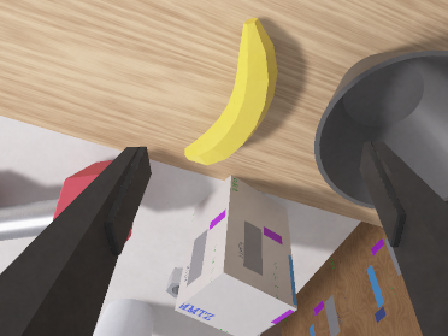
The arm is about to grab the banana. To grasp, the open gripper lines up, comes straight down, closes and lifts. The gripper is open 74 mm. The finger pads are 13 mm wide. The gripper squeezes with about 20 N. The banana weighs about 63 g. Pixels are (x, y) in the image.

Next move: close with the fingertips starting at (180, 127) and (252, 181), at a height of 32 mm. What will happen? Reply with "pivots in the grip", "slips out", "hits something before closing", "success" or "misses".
misses
